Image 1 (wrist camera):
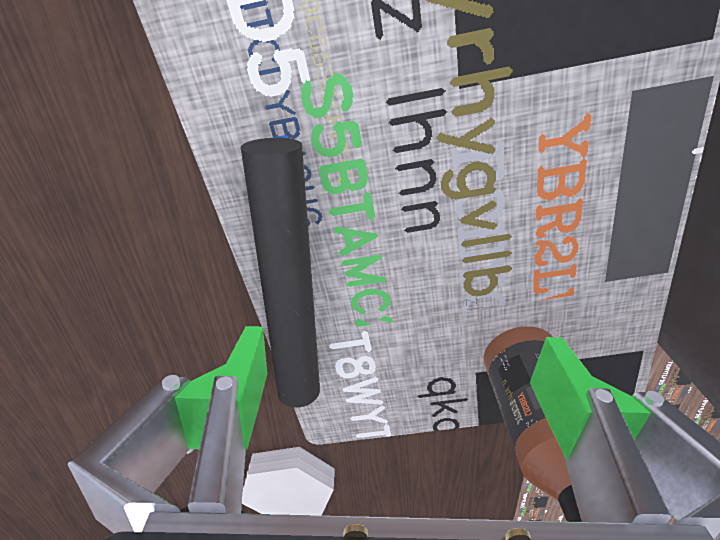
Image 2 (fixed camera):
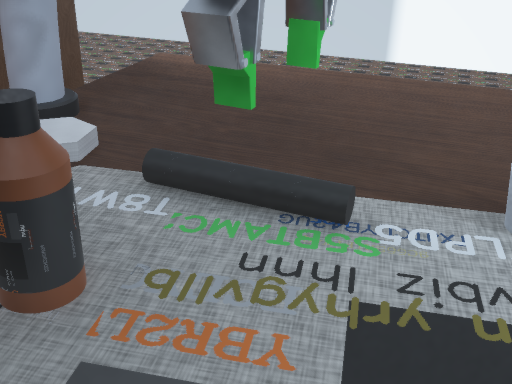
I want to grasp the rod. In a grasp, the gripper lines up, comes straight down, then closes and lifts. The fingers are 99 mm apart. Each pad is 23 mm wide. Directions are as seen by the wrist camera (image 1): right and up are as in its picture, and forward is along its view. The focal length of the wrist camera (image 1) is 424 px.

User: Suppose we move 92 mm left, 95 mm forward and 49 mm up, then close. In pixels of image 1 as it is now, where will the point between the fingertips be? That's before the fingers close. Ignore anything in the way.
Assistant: (228, 240)

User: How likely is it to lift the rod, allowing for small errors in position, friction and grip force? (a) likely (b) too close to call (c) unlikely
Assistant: a
